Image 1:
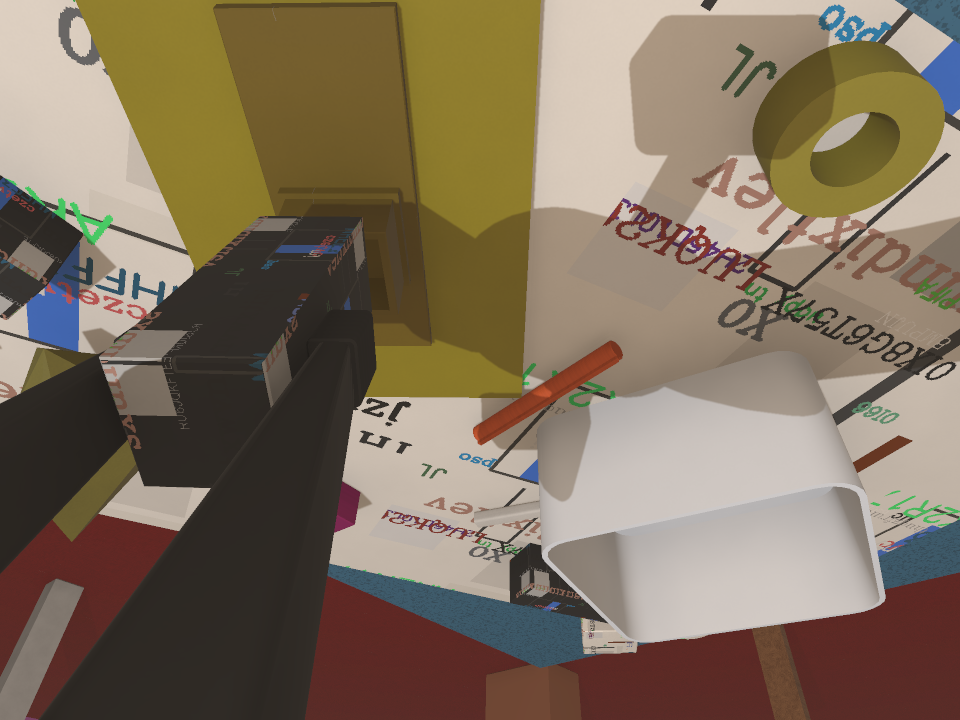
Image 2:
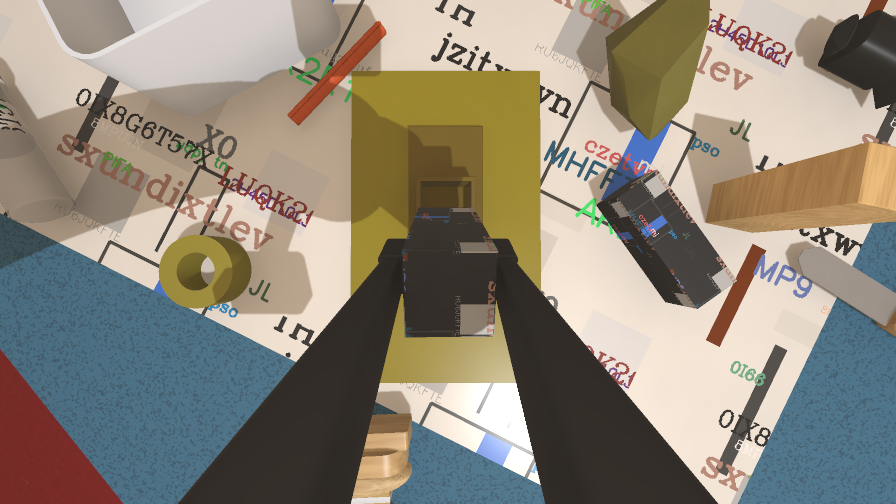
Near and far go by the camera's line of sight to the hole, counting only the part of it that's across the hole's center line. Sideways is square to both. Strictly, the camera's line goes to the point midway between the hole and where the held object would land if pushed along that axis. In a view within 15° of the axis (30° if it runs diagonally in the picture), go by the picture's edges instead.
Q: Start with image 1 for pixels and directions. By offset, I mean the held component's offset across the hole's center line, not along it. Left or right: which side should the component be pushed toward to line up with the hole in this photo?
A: right
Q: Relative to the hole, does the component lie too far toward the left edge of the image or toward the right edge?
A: It lies too far toward the left edge.
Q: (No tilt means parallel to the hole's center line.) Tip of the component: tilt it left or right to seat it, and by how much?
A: Left by 8°
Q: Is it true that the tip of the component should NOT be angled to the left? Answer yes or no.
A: no
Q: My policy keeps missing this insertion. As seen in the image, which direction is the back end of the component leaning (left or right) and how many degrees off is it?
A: Left, 8 degrees
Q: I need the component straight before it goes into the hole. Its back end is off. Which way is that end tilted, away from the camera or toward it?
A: Toward the camera.
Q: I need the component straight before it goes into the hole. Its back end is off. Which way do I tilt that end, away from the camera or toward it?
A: Away from the camera.
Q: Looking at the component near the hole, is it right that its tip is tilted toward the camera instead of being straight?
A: No
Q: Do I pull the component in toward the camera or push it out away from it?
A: Push it out away from the camera, 15.7 mm.
